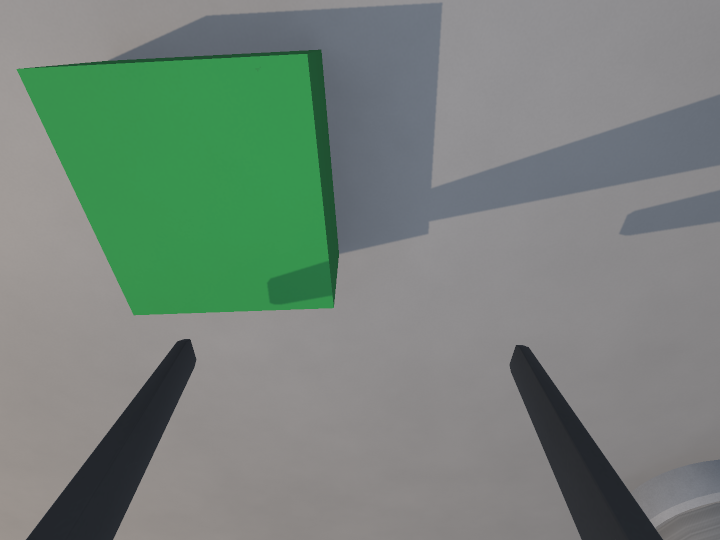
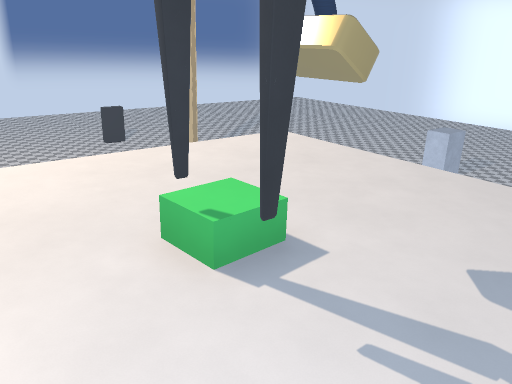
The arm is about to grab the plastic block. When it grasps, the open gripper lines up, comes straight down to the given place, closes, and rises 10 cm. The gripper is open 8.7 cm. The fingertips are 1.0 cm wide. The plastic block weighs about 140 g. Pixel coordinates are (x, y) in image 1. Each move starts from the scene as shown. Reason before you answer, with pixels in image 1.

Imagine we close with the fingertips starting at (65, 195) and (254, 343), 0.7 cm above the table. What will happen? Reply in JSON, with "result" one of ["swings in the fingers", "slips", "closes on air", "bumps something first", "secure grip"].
Way in: clear.
The fingers overlap it by 2.8 cm from their tips.
They meet a corner or a slope.
That's too steep for friction to hold.
Answer: {"result": "slips"}

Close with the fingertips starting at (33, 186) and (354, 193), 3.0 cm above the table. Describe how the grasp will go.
Way in: clear.
The fingers overlap it by 0.4 cm from their tips.
Width at the pads: 6.4 cm
Once gripped, the pads press on it head-on.
Weight: about 140 g
Center of mass: (223, 187), 0.4 cm horizontally from the middle of where it's gripped
The pads can hold that.
Answer: It's held firmly, and lifts cleanly.

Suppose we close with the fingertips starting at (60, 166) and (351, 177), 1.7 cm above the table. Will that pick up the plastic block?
Way in: clear.
The fingers overlap it by 1.7 cm from their tips.
Width at the pads: 6.5 cm
Once gripped, the pads press on it about 5° from head-on.
Weight: about 140 g
Center of mass: (223, 187), 0.5 cm horizontally from the middle of where it's gripped
The pads can hold that.
Answer: Yes.

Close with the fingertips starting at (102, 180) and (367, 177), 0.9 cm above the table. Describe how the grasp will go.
Way in: clear.
The fingers overlap it by 2.6 cm from their tips.
Width at the pads: 6.3 cm
Once gripped, the pads press on it head-on.
Weight: about 140 g
Center of mass: (223, 187), 0.0 cm horizontally from the middle of where it's gripped
The pads can hold that.
Answer: It's held firmly, and lifts cleanly.

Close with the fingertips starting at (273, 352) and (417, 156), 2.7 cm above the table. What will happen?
Way in: clear.
The fingers overlap it by 0.8 cm from their tips.
They meet a corner or a slope.
That's too steep for friction to hold.
Answer: It slips out as the fingers close.

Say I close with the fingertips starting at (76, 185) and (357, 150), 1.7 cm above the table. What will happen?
Way in: clear.
The fingers overlap it by 1.7 cm from their tips.
Width at the pads: 6.4 cm
Once gripped, the pads press on it head-on.
Weight: about 140 g
Center of mass: (223, 187), 0.6 cm horizontally from the middle of where it's gripped
The pads can hold that.
Answer: It's held firmly, and lifts cleanly.
